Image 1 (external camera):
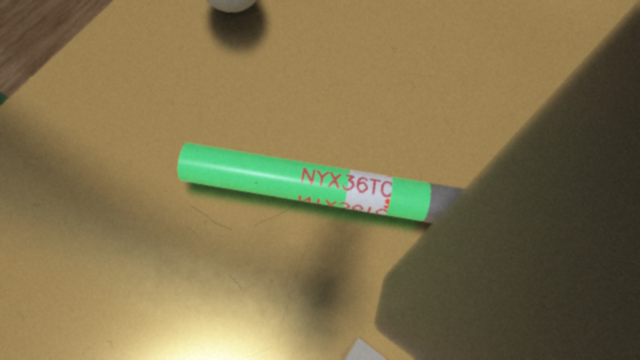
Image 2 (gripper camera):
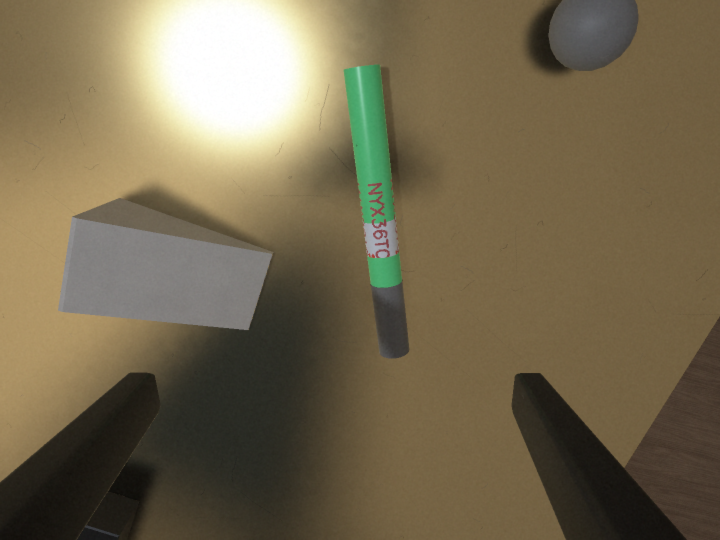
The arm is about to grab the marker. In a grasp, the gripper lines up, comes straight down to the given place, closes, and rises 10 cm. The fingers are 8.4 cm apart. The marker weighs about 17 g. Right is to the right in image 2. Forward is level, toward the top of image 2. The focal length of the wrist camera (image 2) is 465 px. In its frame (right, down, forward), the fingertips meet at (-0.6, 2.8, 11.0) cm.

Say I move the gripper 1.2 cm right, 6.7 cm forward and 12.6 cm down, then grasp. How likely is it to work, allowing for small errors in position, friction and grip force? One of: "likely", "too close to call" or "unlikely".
too close to call

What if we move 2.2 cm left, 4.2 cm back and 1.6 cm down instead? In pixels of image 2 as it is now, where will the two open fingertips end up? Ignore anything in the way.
(129, 474) and (406, 476)

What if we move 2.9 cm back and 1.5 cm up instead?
(149, 534) and (516, 538)

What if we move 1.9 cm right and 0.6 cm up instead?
(229, 407) and (607, 408)
